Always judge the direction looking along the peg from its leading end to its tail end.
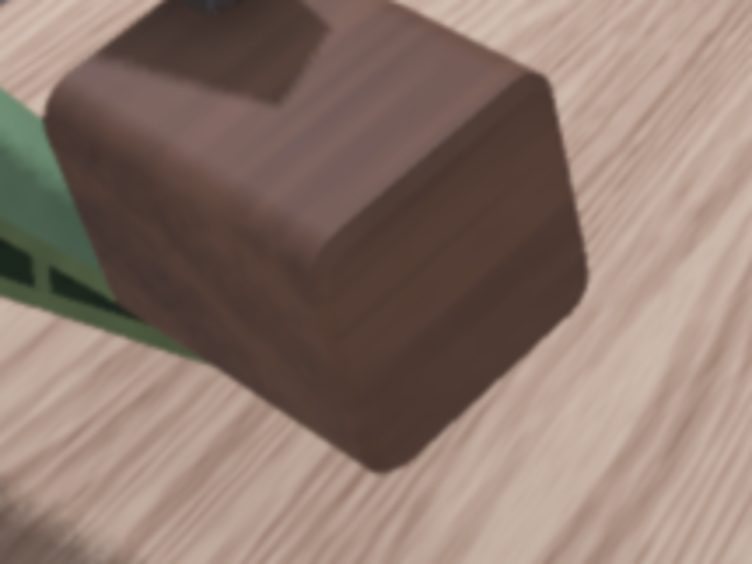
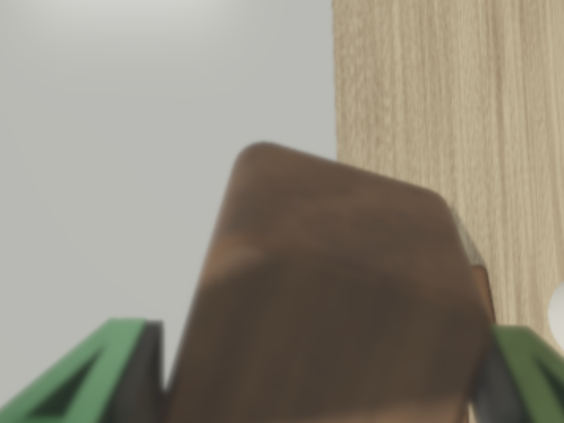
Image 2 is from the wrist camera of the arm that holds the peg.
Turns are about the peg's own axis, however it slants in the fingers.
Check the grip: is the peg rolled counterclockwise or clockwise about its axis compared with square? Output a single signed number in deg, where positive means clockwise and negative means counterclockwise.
-16
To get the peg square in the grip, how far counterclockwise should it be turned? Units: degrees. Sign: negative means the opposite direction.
-16
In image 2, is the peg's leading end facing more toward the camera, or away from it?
Away
